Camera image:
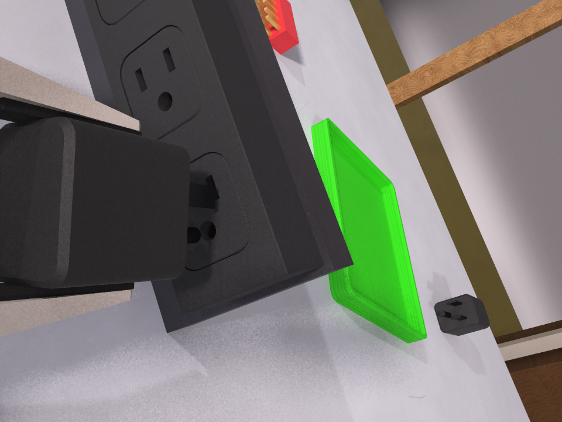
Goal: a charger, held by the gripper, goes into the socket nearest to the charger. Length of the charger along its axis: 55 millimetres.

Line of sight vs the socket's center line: 38°
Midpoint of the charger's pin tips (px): (196, 215)
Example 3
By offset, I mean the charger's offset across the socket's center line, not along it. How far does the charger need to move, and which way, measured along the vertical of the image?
0.8 mm toward the top
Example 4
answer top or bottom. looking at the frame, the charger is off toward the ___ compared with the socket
bottom
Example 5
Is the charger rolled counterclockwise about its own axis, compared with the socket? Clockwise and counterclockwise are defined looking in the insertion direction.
No
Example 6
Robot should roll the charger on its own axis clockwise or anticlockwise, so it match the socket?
anticlockwise
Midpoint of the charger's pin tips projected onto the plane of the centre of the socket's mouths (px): (202, 214)
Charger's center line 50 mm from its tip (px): (44, 203)
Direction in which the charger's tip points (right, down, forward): [0.51, 0.06, 0.86]
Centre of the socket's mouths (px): (201, 212)
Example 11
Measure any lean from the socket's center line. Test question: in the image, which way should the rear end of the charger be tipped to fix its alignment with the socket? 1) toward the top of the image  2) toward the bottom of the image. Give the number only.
2
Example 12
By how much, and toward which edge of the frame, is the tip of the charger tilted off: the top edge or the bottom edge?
5° toward the bottom edge
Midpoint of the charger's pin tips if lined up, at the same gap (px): (195, 212)
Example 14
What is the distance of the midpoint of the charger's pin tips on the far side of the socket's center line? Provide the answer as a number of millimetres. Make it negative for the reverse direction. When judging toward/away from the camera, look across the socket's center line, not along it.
-0.3
